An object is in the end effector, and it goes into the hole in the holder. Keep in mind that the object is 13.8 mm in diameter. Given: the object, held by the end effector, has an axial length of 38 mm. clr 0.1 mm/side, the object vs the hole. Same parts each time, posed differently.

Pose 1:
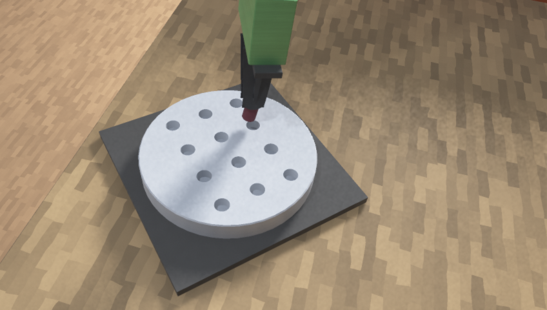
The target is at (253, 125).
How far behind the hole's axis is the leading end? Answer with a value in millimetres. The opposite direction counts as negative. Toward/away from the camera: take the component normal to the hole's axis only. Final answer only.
1
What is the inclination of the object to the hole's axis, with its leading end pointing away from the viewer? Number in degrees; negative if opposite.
-1
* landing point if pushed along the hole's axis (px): (248, 123)
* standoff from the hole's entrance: 9 mm

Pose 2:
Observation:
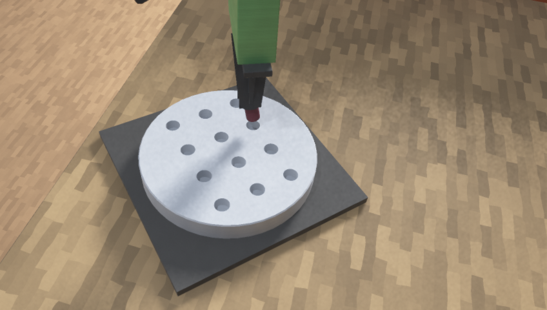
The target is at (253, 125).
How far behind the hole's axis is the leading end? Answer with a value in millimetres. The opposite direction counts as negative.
-2
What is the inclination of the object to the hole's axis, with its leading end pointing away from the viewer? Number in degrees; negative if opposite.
1
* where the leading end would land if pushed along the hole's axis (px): (252, 126)
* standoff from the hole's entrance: 13 mm

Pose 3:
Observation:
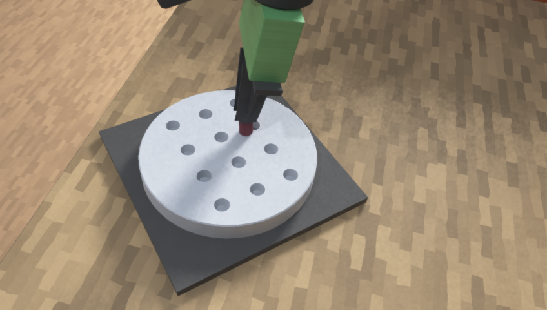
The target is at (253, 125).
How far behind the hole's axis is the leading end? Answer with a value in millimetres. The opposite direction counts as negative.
-10
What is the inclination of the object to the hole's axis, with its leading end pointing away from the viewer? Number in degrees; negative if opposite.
-3
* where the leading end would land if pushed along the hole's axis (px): (245, 132)
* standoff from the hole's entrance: 1 mm

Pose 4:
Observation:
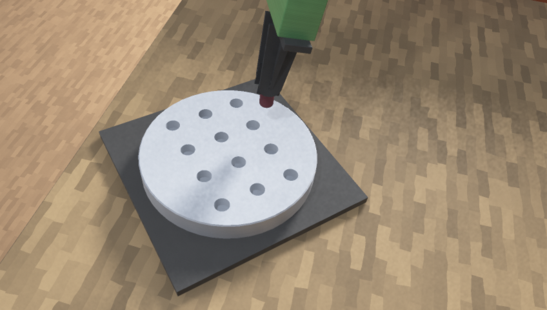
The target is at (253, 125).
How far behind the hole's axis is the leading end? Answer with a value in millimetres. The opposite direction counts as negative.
2
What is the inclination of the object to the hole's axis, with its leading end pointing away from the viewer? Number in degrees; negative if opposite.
6
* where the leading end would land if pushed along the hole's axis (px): (264, 124)
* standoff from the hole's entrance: 30 mm

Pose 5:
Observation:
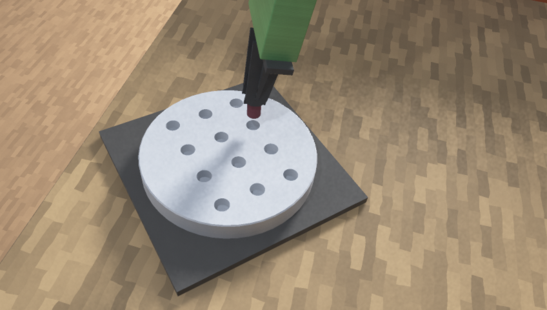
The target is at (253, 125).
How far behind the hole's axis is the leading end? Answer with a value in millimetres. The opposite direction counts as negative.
0
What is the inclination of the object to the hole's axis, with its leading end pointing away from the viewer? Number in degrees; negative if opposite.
0
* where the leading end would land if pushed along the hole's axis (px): (253, 125)
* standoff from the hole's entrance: 16 mm

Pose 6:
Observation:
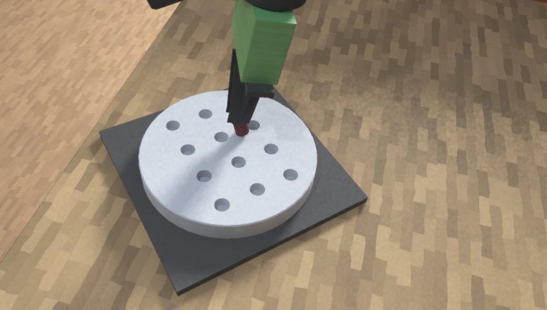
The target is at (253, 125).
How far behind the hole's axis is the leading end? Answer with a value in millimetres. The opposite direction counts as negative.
-12
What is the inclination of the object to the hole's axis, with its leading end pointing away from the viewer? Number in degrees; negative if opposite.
1
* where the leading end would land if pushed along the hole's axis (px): (242, 133)
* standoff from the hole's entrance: 2 mm

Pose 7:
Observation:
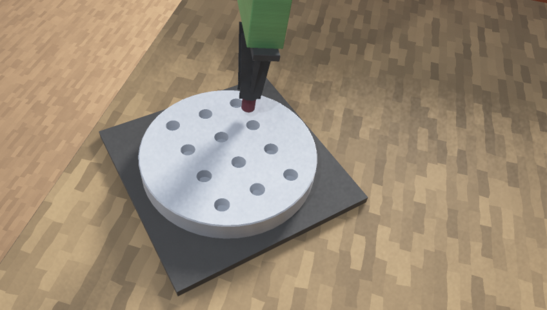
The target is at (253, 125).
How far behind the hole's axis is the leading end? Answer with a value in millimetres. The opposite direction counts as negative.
14
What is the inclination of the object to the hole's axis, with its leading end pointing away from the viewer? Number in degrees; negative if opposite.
1
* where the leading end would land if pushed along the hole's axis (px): (247, 114)
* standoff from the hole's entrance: 10 mm

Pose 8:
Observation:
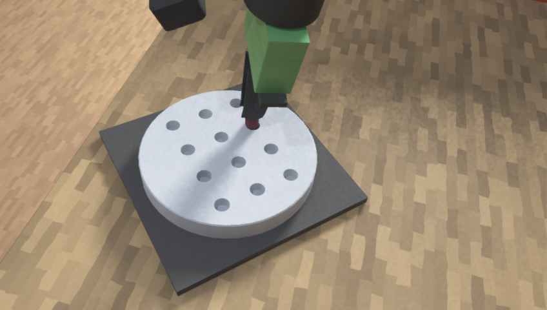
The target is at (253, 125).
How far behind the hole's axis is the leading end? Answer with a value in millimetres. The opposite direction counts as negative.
1
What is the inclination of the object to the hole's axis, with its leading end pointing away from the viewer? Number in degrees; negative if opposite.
9
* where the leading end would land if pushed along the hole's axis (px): (251, 124)
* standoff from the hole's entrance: 1 mm
